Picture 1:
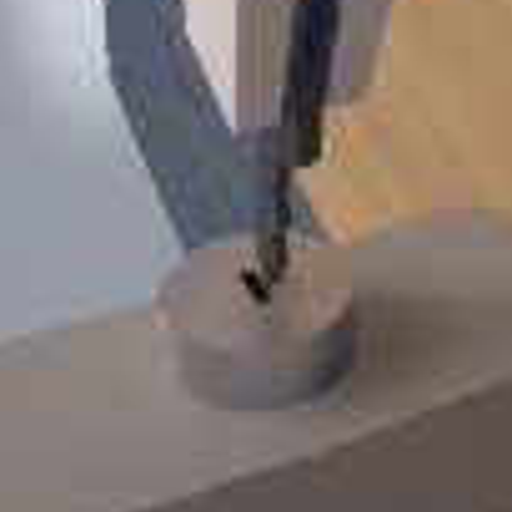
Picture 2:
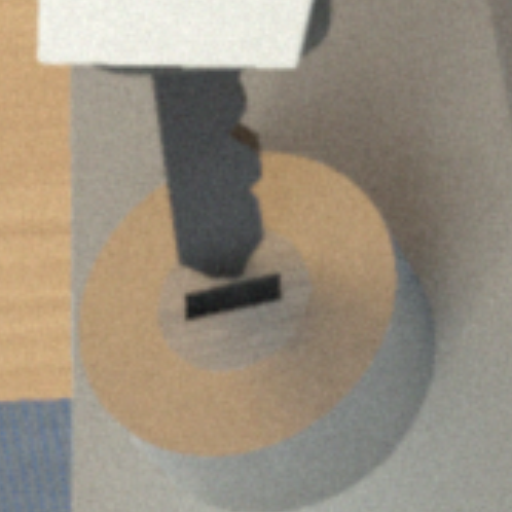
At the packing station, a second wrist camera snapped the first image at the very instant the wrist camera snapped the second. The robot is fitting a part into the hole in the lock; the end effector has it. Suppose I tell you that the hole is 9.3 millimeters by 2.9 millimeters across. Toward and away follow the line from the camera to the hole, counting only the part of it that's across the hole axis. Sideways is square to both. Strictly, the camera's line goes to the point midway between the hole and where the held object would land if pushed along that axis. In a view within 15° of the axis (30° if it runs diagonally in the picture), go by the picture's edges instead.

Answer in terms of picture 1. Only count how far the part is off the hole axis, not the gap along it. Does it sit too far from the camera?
Yes.

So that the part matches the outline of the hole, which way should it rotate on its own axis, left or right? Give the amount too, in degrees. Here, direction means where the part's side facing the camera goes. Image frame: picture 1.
0 deg

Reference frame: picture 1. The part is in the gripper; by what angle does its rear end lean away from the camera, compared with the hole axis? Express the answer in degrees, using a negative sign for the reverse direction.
-16

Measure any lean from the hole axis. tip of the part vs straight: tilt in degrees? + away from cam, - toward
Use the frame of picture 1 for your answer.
+16°

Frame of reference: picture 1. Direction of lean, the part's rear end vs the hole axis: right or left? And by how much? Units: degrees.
right, 6 deg

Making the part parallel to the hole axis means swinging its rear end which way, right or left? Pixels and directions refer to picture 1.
left
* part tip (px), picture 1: (271, 278)
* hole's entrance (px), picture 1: (255, 286)
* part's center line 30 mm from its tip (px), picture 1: (277, 141)
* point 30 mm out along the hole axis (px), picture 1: (234, 115)
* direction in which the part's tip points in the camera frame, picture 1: [0.01, 0.76, 0.64]
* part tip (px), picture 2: (227, 268)
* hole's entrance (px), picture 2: (232, 297)
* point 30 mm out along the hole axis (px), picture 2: (101, 119)
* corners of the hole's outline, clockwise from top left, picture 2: (184, 294), (280, 272), (282, 300), (185, 322)
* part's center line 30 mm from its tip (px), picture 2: (205, 67)
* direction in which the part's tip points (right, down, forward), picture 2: [0.12, 0.66, 0.74]
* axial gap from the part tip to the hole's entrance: 0.0005 m
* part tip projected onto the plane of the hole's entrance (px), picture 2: (229, 271)
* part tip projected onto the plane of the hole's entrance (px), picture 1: (271, 281)
